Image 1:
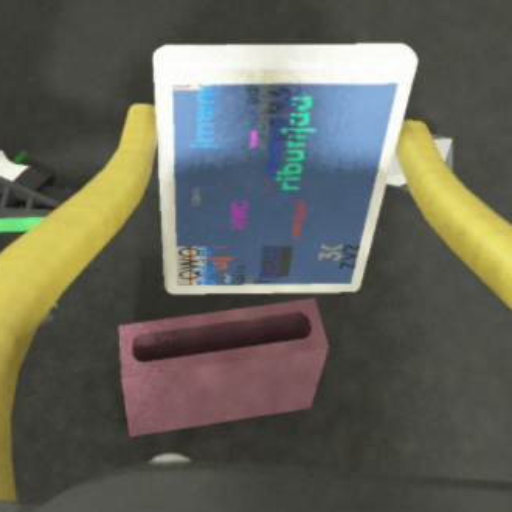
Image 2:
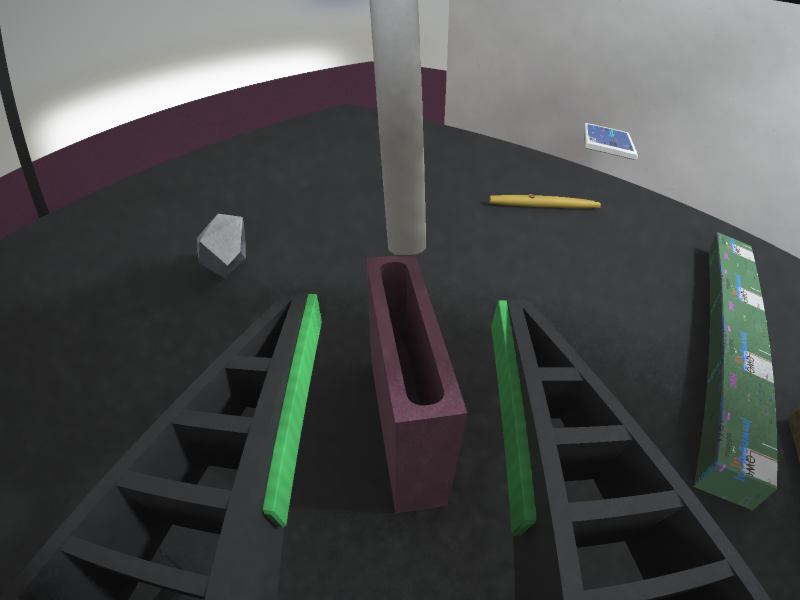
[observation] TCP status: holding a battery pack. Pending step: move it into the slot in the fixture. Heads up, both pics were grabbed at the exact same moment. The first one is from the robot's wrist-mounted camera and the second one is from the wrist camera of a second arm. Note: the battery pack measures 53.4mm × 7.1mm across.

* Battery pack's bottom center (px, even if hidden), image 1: (262, 282)
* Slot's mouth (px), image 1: (222, 336)
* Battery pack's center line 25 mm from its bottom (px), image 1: (267, 227)
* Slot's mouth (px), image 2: (407, 320)
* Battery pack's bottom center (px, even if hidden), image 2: (403, 196)
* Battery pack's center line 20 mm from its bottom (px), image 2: (399, 113)
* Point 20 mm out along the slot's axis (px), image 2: (408, 254)
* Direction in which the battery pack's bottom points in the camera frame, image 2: [0.05, 0.77, 0.63]
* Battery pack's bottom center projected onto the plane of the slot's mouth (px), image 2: (402, 297)
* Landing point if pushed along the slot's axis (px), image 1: (254, 333)
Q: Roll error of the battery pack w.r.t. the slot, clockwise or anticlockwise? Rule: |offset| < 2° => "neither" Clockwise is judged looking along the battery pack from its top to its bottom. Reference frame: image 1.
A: Clockwise
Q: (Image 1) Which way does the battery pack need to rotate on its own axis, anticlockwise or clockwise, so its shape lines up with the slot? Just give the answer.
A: Anticlockwise
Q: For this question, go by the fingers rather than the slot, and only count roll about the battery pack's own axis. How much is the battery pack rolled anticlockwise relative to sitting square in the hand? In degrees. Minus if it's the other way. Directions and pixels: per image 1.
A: +4
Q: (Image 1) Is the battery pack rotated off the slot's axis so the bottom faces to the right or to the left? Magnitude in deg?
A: 1° right
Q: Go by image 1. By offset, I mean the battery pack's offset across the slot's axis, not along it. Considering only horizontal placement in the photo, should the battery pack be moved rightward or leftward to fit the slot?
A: It should be moved leftward.
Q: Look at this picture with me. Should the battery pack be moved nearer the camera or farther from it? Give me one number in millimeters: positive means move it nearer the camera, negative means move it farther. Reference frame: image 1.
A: +2.5 mm
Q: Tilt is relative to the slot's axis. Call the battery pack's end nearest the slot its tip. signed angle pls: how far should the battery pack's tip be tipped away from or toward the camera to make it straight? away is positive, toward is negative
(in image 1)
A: +3°
